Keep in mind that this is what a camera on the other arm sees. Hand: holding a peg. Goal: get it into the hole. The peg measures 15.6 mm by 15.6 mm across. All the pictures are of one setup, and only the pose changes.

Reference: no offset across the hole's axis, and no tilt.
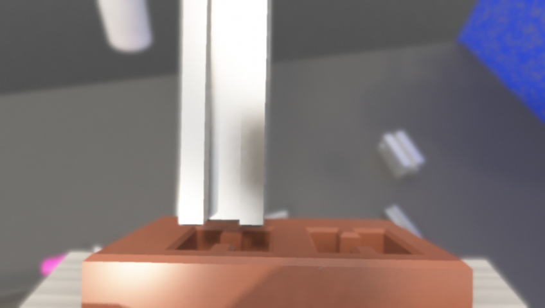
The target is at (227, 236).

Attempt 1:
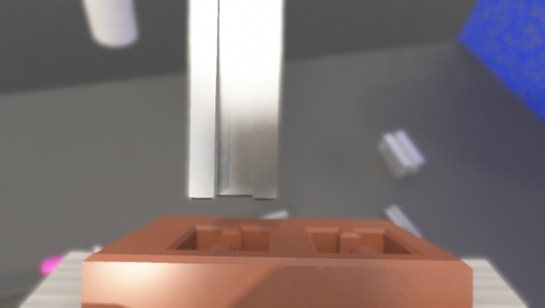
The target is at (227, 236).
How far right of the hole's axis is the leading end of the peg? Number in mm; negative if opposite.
1.7

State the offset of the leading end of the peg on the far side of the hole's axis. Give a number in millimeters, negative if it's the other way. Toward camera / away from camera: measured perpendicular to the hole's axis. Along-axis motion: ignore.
-2.8
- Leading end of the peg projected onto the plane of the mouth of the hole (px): (235, 239)
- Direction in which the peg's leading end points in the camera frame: [-0.01, 1.00, -0.01]

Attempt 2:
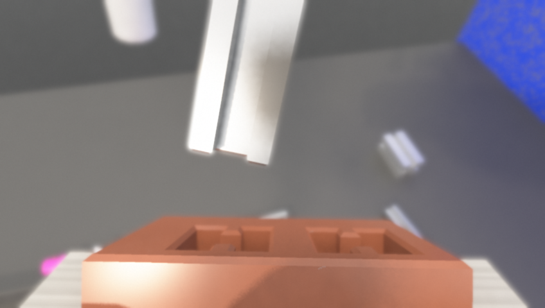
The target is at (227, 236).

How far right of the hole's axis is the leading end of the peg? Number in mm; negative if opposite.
1.3

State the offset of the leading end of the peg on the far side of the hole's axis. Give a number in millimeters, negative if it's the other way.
1.8
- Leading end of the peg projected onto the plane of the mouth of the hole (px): (233, 234)
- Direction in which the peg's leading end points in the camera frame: [-0.21, 0.96, 0.21]

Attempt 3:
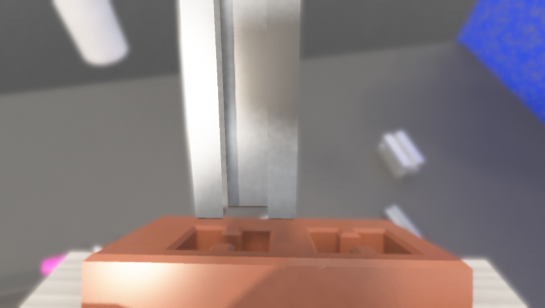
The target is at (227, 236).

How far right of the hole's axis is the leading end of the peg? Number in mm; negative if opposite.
4.2

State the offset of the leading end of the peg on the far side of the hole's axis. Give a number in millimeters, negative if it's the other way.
-10.1
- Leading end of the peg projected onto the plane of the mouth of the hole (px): (249, 250)
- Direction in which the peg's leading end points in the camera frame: [0.00, 0.97, 0.26]
